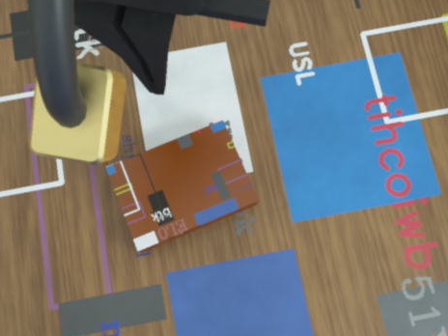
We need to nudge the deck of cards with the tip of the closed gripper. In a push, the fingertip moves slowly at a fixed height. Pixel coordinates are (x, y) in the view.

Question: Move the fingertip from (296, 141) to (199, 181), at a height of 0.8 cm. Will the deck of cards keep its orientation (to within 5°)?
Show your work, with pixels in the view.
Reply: In the view, it goes mostly left.
The center of mass is at (182, 186).
The push's line passes through the center of mass.
Pushing left, through the center of mass, slides it with almost no turn.
Answer: Yes.
